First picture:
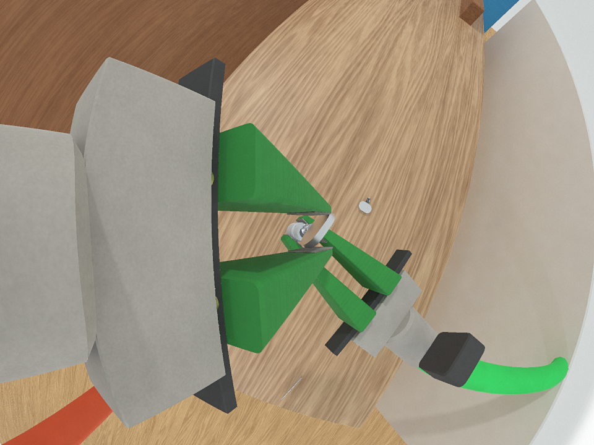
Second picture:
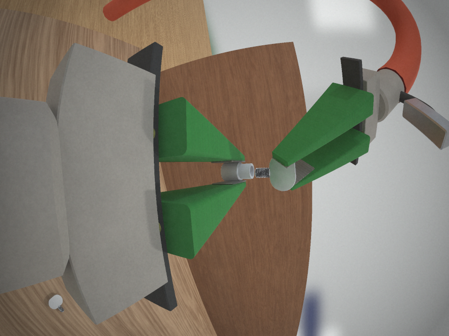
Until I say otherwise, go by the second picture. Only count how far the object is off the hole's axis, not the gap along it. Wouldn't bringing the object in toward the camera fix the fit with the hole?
Yes
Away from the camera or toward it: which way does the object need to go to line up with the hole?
toward
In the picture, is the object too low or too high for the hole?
It's too low in the picture.
